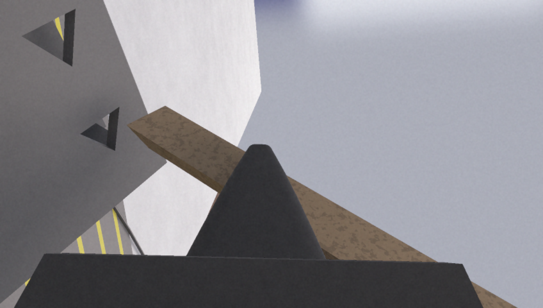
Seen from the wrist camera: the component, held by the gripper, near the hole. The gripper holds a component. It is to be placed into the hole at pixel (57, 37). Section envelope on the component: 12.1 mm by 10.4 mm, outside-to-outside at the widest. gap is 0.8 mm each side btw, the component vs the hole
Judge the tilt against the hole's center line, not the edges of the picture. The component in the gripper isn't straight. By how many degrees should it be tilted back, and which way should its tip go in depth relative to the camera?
6°, tip away from the camera
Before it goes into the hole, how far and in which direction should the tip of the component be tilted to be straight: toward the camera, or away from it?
6° away from the camera
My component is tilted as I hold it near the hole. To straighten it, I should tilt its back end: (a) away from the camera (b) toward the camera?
b
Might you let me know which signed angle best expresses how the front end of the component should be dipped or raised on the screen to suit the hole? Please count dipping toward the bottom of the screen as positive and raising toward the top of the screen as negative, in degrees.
+3°
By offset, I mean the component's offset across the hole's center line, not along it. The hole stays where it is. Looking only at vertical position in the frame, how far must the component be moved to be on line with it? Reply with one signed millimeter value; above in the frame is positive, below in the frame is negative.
+9.5 mm
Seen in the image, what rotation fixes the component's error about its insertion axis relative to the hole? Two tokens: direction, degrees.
anticlockwise 13
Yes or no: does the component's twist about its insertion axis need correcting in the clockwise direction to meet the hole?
No
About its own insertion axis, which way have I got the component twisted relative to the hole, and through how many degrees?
Clockwise, through 13 degrees.
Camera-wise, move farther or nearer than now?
Nearer
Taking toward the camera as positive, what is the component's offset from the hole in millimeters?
-14.4 mm
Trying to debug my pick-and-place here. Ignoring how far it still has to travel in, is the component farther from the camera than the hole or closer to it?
Farther
